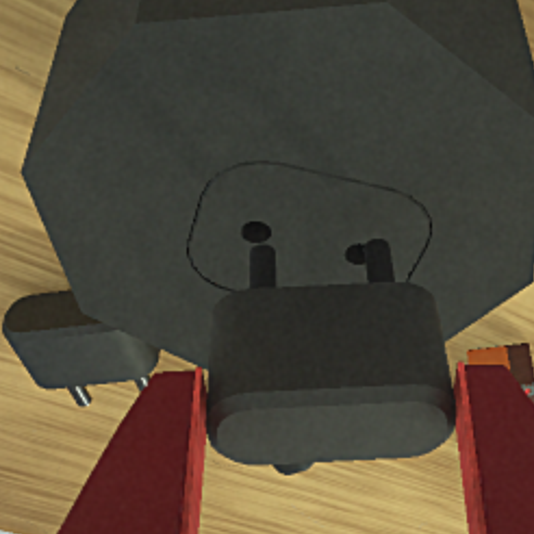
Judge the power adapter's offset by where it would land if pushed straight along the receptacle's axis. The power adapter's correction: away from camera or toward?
Away from the camera.
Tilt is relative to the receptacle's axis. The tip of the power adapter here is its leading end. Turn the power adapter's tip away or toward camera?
toward
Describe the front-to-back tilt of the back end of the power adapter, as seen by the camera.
Leaning toward the camera
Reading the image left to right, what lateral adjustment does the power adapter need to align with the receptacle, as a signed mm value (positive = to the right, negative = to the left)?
-1.9 mm
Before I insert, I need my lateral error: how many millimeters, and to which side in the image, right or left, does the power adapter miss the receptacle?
1.9 mm, right
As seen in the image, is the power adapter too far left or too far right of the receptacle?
Too far right
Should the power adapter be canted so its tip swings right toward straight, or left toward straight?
Right
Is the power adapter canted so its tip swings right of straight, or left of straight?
Left
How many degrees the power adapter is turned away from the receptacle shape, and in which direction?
18° counterclockwise
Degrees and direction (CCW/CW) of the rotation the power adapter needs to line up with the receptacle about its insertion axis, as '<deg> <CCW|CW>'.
18 CW
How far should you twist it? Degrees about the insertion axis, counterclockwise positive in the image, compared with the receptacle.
-18
